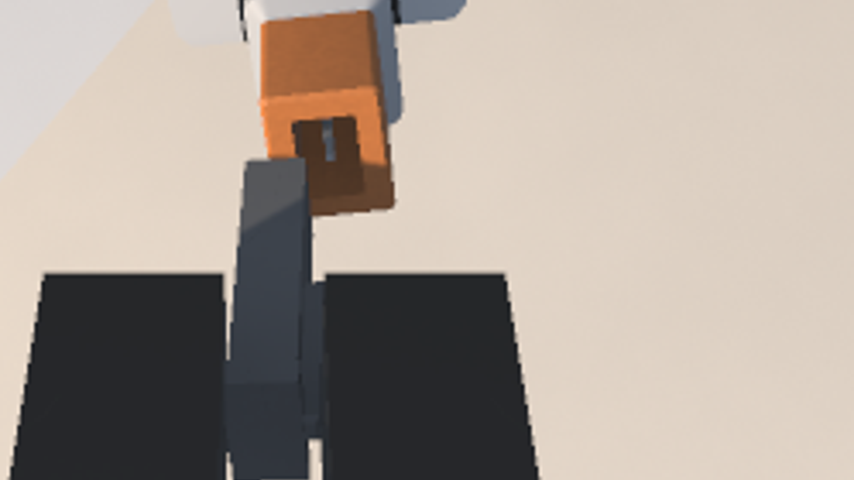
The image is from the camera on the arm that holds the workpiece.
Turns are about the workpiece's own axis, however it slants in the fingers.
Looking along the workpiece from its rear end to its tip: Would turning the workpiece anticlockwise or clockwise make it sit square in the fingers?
Clockwise
